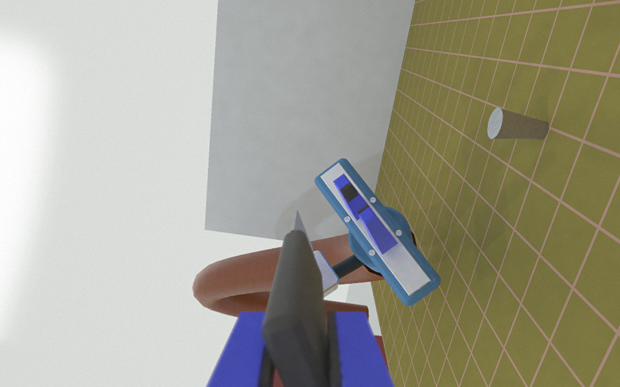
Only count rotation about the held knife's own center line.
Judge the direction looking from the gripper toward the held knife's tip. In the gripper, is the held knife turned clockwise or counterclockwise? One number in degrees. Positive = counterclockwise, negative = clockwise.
21
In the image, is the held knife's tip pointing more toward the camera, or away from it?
Away
